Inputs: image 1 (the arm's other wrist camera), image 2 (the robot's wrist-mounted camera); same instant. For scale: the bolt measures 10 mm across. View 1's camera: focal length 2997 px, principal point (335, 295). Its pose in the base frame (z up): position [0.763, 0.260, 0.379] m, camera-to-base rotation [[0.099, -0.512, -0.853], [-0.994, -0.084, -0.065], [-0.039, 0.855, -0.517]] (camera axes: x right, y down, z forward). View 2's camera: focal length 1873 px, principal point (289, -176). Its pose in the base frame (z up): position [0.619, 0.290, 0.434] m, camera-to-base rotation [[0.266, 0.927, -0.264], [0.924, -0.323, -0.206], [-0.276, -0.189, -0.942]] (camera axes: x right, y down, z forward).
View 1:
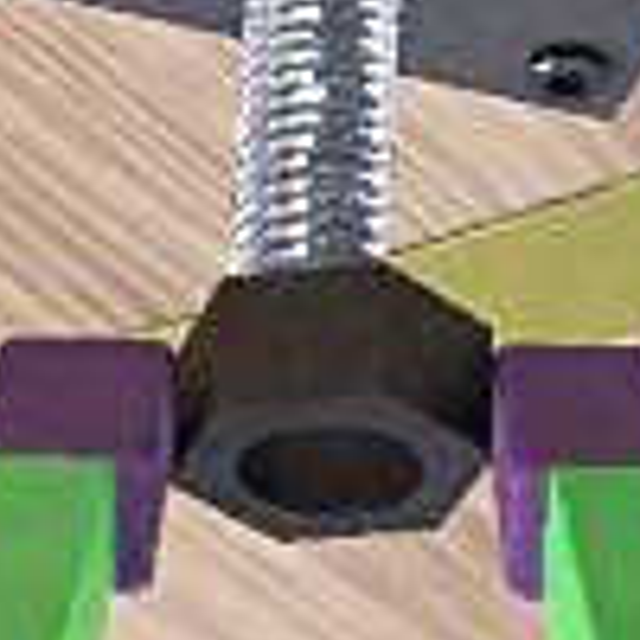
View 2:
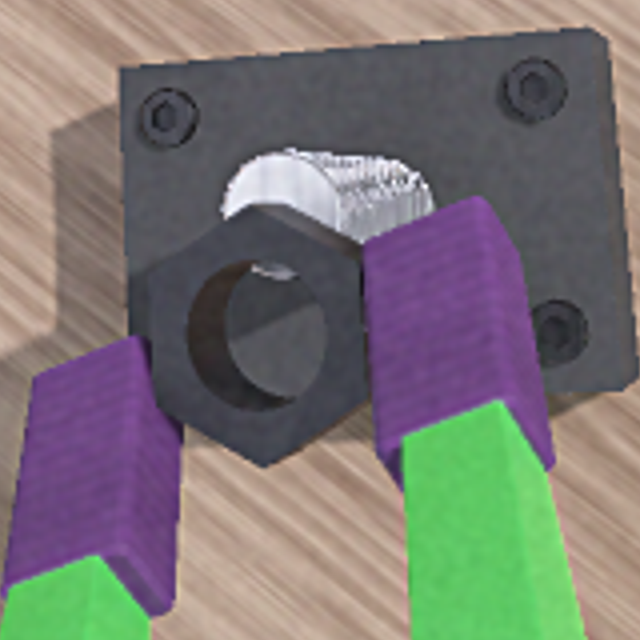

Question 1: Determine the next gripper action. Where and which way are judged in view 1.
Move the gripped hex nut 2 mm left and 8 mm to the far side. Then push it straight on.
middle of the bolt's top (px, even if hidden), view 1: (303, 378)
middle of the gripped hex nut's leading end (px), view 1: (332, 339)
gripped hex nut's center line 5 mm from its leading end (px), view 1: (331, 416)
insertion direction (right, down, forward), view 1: [0.04, -0.85, 0.52]
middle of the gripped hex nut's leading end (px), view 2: (290, 325)
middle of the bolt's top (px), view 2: (280, 214)
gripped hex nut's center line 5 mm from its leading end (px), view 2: (270, 330)
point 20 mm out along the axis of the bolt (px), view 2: (198, 216)
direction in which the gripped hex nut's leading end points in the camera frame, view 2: [0.30, 0.17, 0.94]
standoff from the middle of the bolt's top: 2 mm
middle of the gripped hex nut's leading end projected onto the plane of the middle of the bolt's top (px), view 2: (297, 323)
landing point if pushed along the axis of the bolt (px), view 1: (333, 309)
